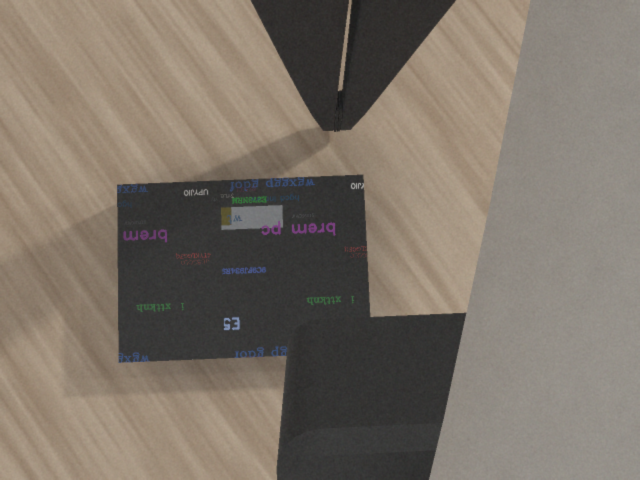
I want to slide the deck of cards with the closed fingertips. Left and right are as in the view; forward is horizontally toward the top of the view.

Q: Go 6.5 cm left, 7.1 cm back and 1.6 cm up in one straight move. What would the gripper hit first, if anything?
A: The deck of cards
